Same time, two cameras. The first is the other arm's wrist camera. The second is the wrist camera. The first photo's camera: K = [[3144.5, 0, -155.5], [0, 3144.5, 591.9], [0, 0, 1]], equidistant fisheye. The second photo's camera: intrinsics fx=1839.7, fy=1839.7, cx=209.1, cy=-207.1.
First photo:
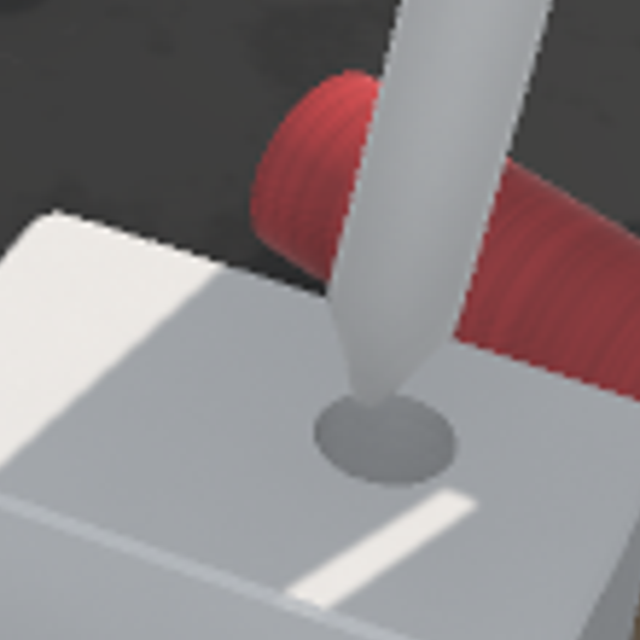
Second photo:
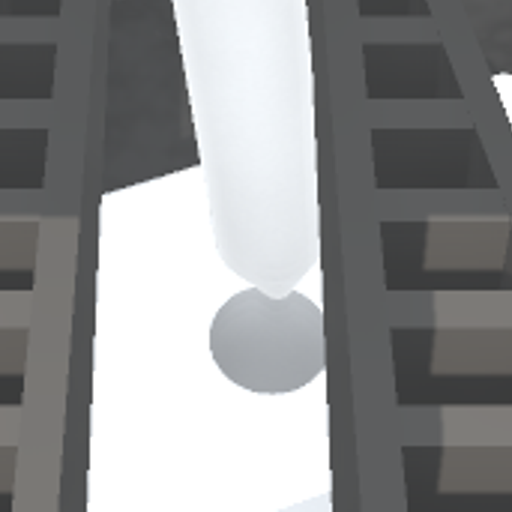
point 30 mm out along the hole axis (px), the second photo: (276, 182)
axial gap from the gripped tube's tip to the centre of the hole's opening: 6.3 mm
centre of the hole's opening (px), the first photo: (385, 437)
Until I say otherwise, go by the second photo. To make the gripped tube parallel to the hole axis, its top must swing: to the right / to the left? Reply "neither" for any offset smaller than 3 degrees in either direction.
right
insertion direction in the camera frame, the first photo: [-0.01, 0.73, 0.68]
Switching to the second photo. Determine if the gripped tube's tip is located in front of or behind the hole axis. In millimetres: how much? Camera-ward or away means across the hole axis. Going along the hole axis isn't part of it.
2.8 mm behind
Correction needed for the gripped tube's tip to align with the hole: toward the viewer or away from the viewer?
toward
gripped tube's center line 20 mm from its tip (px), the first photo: (412, 234)
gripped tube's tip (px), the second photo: (278, 287)
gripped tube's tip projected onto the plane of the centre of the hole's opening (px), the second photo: (276, 317)
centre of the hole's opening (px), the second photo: (270, 338)
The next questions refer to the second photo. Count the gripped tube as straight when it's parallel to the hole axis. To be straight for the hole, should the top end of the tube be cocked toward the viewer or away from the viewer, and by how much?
Away from the viewer, 2°
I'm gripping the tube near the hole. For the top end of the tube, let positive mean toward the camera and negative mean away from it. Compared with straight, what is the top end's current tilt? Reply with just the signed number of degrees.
2
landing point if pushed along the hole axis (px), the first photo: (360, 445)
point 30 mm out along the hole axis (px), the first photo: (423, 186)
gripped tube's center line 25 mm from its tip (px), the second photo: (261, 160)
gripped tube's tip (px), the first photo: (368, 395)
